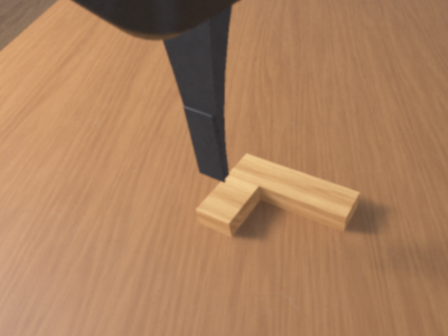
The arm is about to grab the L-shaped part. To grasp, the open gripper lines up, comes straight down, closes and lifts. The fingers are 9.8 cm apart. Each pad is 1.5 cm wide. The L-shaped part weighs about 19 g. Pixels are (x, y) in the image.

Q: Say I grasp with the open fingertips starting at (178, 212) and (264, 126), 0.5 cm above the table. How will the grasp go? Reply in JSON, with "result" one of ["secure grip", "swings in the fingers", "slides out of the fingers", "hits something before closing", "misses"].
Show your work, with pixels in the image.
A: Way in: clear.
Between the pads: nothing. They close 0.4 cm to the side of it.
Answer: {"result": "misses"}
